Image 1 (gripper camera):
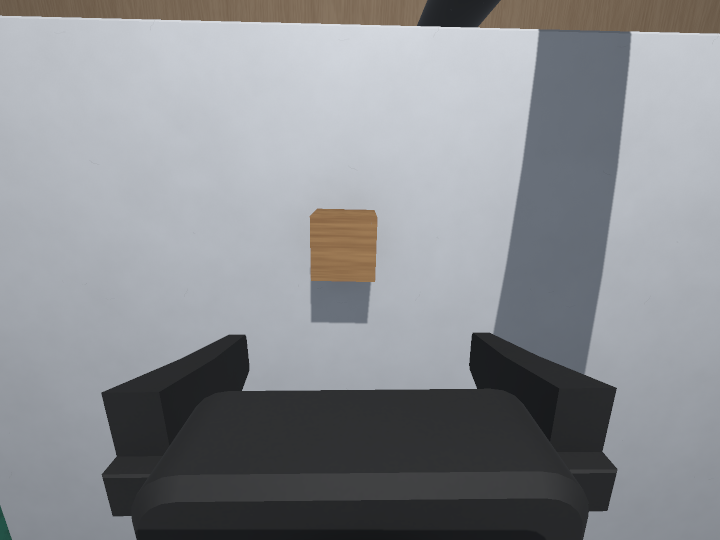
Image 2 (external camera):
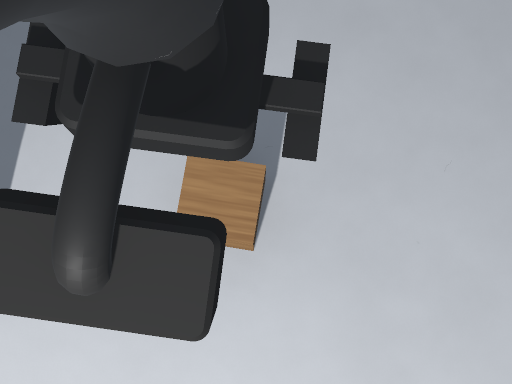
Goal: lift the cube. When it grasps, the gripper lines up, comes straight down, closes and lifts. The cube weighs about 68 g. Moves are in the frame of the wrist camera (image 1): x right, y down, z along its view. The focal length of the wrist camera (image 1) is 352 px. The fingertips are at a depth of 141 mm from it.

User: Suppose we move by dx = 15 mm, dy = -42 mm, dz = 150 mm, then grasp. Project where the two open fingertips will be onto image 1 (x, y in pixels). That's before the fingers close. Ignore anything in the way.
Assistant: (324, 258) and (432, 257)

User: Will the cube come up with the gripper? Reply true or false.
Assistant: false
